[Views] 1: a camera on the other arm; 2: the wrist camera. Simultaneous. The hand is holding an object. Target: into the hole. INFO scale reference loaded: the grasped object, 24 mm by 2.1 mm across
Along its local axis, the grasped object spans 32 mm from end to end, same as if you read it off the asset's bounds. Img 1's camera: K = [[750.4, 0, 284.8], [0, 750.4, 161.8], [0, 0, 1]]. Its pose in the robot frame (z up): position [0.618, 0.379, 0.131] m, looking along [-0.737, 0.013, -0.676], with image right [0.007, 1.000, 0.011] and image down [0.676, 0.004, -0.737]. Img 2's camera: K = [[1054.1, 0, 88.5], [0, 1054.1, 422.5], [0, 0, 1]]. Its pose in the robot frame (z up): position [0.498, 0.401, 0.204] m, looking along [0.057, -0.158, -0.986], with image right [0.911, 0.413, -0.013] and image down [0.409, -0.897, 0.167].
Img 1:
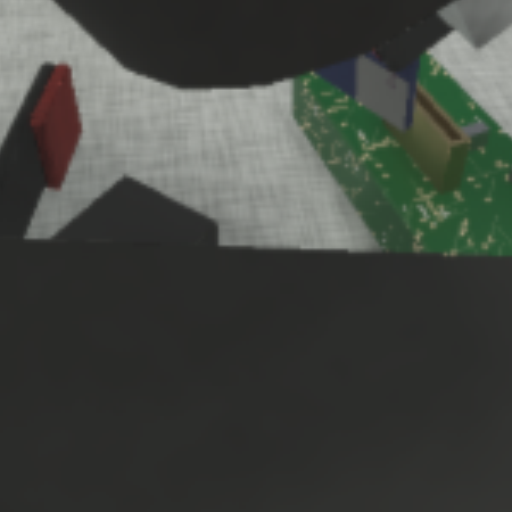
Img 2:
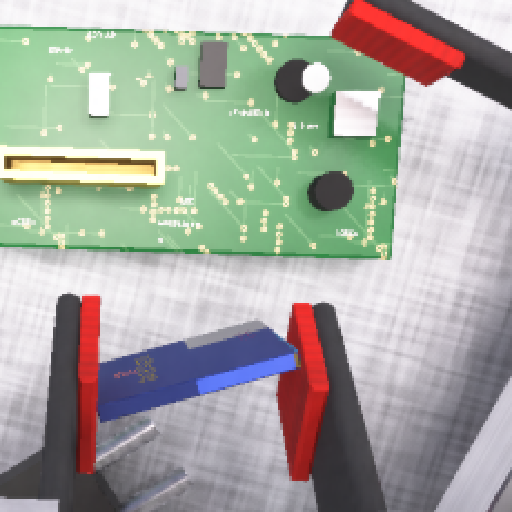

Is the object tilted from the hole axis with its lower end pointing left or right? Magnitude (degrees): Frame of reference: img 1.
right, 2°
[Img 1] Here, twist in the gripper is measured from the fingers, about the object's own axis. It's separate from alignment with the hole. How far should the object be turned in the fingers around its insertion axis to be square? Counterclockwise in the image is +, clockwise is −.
-18°
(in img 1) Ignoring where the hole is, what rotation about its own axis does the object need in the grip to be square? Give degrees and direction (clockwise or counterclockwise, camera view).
18° clockwise
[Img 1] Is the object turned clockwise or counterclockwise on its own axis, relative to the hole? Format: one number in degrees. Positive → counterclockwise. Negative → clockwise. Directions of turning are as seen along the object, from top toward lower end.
18
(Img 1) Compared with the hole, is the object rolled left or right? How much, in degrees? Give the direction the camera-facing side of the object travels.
right, 18°
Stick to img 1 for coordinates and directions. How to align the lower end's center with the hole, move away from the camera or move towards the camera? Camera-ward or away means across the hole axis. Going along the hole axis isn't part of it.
away
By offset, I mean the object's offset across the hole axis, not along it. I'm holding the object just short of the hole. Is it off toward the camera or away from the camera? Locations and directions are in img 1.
It's off toward the camera.
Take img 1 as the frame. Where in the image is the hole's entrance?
(427, 105)
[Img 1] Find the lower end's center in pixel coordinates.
(356, 96)
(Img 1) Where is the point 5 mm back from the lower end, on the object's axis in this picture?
(357, 72)
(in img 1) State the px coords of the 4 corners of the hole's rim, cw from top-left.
(394, 76), (404, 73), (463, 138), (452, 141)
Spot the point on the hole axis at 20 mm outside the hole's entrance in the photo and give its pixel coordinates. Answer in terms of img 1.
(441, 26)
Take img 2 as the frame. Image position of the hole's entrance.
(80, 164)
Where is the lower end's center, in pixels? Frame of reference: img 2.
(179, 348)
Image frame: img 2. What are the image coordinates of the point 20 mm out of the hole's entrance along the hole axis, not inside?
(77, 154)
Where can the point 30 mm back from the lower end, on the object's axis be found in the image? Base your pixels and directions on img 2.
(197, 384)
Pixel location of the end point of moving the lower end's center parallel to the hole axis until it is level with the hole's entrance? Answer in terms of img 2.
(169, 335)
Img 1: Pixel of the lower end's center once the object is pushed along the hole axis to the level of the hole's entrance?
(347, 184)
